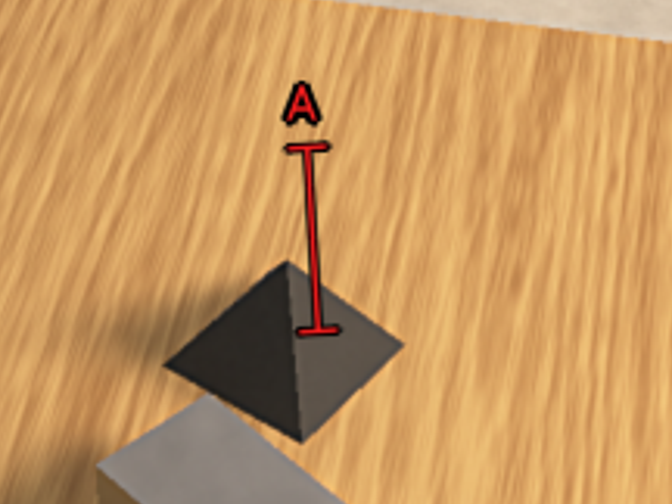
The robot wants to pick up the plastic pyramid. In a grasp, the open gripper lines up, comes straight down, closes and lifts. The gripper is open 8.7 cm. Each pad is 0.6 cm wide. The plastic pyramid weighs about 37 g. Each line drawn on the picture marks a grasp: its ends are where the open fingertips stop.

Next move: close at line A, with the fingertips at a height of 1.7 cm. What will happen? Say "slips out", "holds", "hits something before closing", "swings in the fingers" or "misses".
hits something before closing
